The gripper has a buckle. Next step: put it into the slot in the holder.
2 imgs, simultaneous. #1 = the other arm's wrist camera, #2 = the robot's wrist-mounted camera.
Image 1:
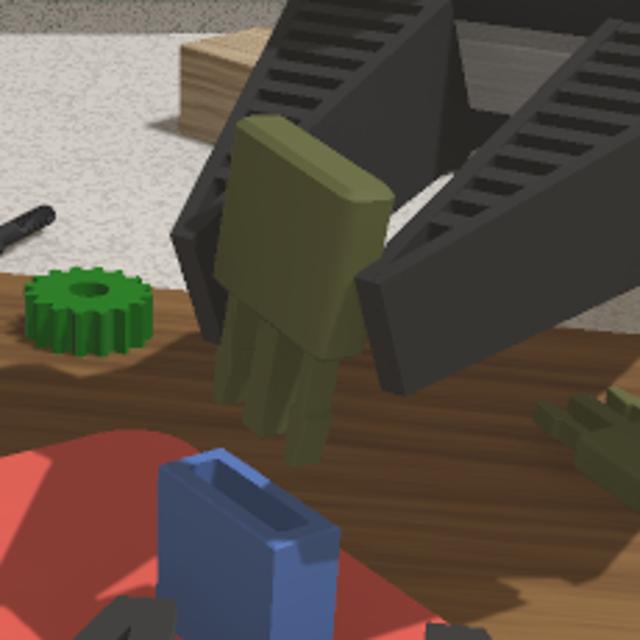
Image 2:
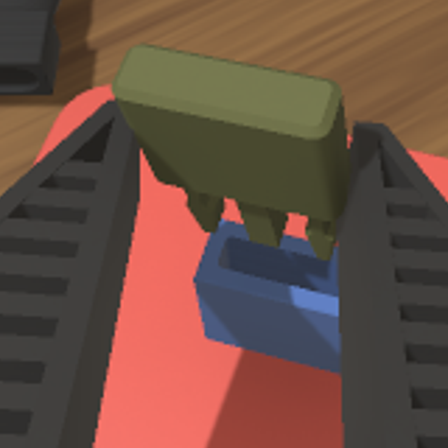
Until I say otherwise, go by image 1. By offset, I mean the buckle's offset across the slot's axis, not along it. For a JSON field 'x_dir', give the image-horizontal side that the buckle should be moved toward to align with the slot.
left

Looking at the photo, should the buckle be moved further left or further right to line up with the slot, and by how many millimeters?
Further left, 2.0 mm

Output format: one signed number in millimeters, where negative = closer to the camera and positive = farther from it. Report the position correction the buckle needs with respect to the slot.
2.5

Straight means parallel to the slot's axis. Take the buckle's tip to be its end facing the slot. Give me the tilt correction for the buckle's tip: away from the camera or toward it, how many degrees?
Toward the camera, 2°

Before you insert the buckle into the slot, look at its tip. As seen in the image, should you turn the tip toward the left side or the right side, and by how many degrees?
The right side, 7 degrees

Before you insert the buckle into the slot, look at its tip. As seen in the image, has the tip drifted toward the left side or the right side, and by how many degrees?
The left side, 7 degrees

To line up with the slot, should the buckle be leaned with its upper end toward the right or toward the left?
Its upper end should be leaned toward the left.

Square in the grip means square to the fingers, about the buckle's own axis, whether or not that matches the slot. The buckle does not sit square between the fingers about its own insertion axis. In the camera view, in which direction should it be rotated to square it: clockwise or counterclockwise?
Counterclockwise

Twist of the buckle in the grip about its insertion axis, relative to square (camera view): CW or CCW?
CW
